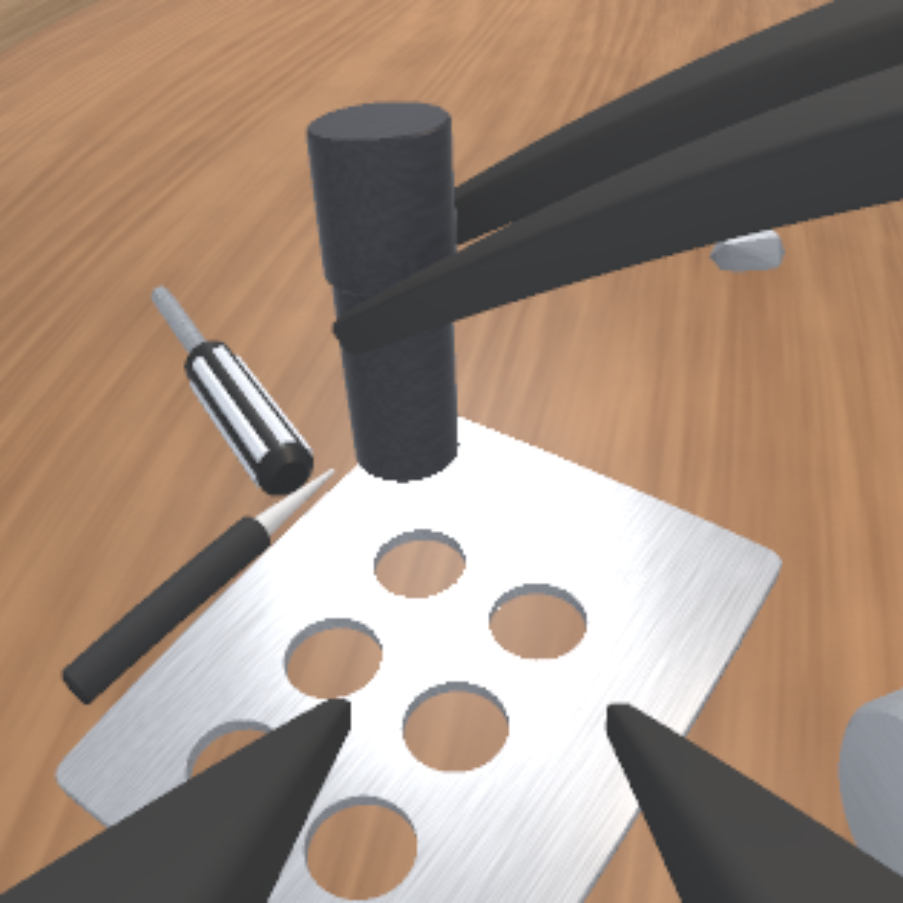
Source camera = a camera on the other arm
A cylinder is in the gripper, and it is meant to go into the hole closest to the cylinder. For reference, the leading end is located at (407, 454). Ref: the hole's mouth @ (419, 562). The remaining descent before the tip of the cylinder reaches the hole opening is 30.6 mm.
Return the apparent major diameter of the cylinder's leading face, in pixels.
88 px
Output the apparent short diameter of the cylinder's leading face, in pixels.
53 px
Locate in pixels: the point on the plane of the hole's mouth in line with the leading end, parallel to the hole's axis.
(419, 562)
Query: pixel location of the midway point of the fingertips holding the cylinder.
(346, 304)
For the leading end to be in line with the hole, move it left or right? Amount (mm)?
0.0 mm
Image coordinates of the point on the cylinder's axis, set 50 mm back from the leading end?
(385, 209)
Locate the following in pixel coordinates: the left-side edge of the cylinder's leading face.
(363, 459)
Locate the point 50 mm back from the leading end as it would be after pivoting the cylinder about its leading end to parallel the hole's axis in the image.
(384, 216)
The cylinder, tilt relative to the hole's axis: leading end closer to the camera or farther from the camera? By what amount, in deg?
closer, 3°
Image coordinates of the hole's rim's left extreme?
(372, 568)
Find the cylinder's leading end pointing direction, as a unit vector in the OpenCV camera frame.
[0.01, 0.62, 0.78]
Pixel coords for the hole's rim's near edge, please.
(423, 598)
